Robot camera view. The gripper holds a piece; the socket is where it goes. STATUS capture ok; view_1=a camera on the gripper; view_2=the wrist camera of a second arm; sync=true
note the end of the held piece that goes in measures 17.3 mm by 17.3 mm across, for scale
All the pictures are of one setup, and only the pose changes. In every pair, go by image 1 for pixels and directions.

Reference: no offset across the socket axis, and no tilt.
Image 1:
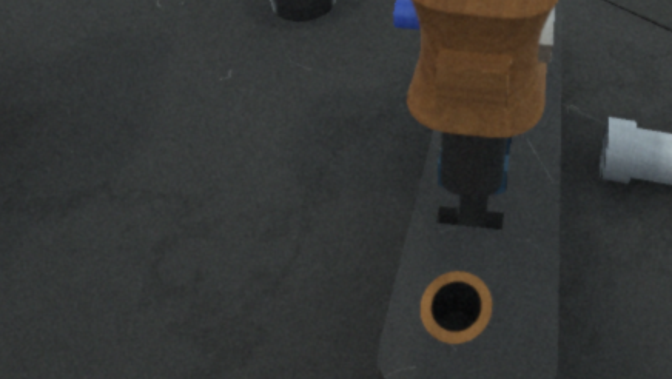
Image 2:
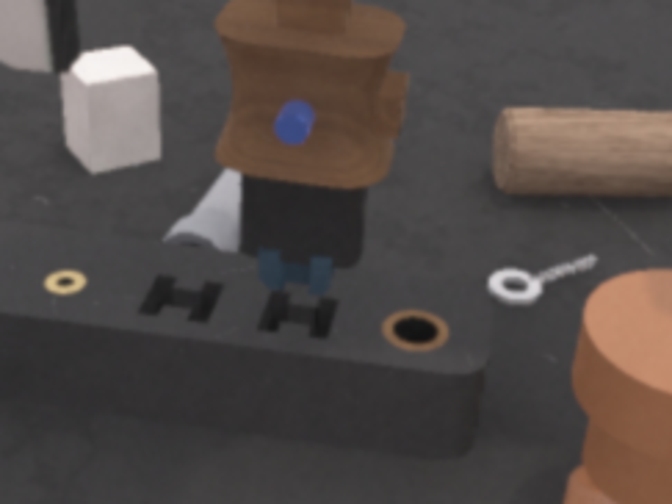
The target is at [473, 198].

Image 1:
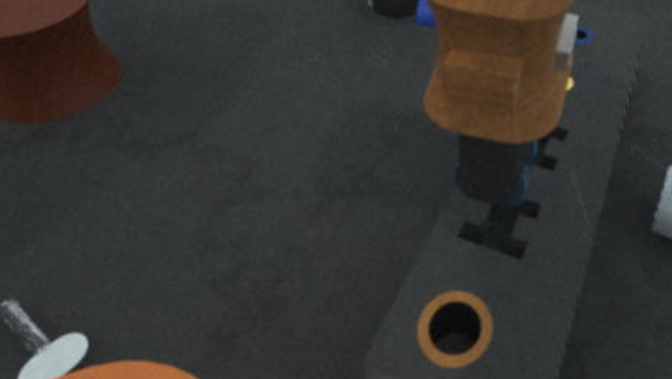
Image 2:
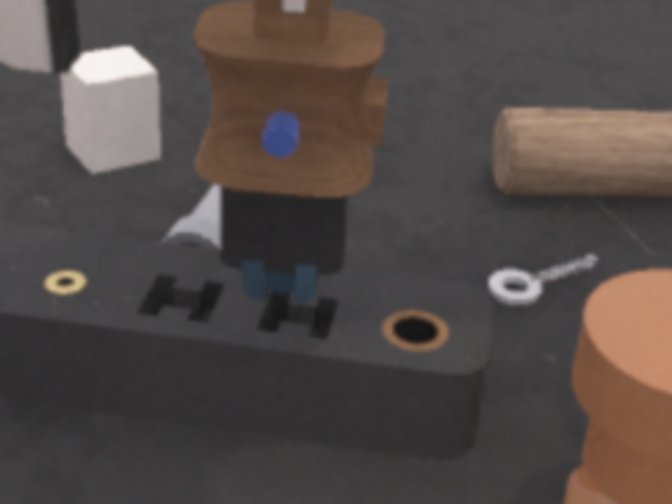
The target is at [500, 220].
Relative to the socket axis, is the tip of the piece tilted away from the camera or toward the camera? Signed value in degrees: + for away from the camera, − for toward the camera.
0

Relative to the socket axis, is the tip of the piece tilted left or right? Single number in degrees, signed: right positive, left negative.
1

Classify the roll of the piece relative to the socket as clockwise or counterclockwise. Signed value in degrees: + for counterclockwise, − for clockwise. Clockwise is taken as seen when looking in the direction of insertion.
6
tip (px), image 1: [497, 178]
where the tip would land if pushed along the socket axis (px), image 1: [495, 204]

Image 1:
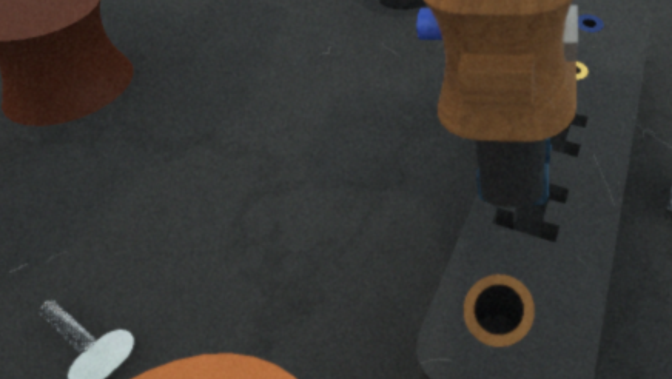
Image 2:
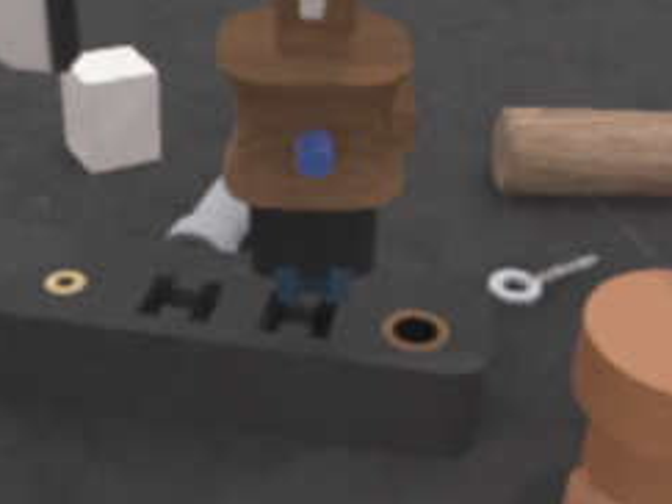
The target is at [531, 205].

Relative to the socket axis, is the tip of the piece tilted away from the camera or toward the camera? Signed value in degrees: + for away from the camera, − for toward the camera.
-2

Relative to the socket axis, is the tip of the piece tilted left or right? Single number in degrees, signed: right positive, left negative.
7

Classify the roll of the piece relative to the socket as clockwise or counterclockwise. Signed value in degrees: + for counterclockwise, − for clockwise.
11
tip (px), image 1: [516, 183]
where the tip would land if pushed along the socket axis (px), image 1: [513, 212]

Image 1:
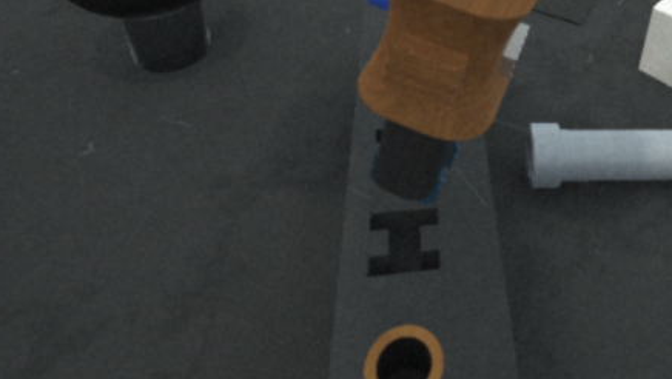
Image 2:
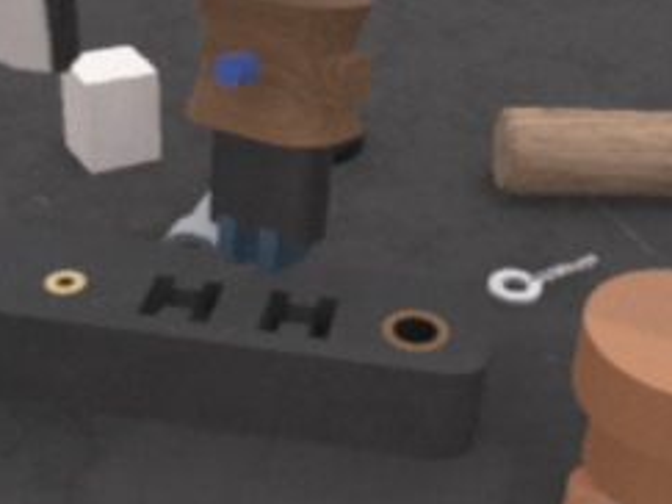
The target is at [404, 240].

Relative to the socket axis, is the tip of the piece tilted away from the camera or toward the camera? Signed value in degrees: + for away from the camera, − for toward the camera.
0

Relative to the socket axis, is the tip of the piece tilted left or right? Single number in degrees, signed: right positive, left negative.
-12

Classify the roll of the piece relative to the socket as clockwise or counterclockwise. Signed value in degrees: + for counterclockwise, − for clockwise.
-23
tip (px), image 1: [411, 175]
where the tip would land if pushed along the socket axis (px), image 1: [412, 208]

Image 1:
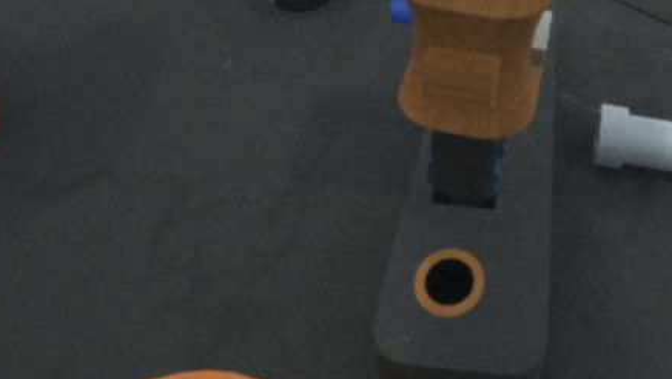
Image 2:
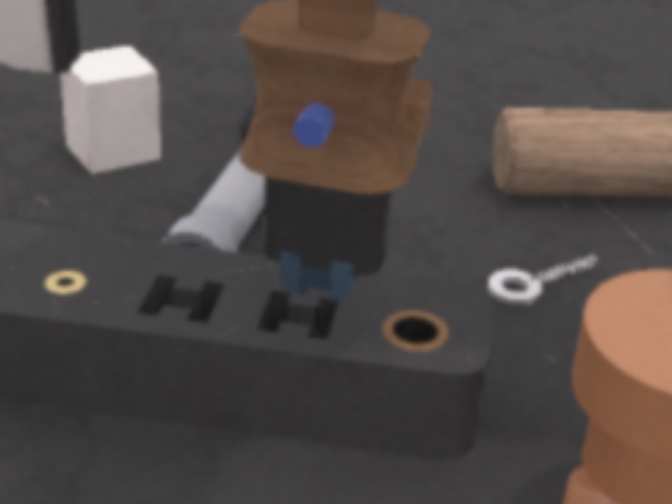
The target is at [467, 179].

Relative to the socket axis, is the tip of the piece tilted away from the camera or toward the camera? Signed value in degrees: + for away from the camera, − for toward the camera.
0

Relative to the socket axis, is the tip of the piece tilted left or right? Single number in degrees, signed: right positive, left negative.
-1

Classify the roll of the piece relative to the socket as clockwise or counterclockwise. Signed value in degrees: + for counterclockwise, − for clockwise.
-5
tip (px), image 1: [467, 172]
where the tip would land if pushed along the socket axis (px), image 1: [466, 196]

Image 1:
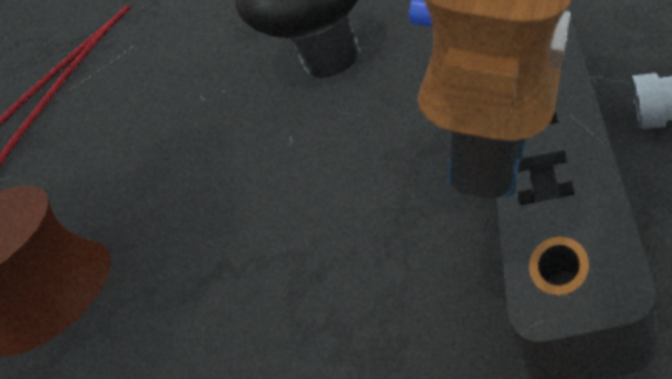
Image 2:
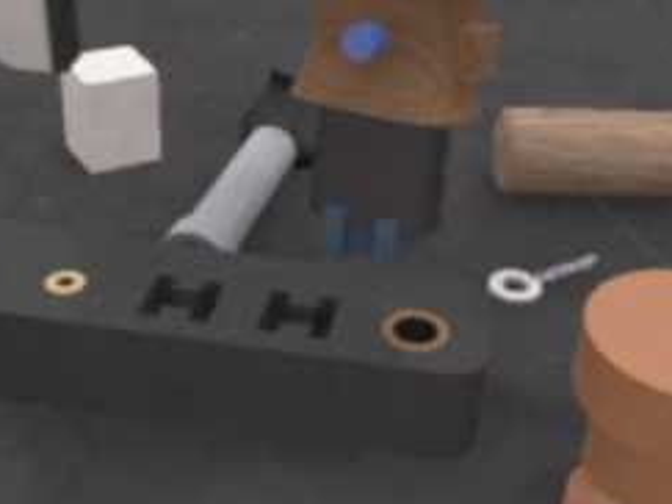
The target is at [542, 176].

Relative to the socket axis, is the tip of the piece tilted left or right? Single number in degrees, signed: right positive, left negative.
-13

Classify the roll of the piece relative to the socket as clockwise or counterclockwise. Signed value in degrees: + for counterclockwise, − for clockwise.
-16
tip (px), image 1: [487, 172]
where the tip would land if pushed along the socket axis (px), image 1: [505, 237]
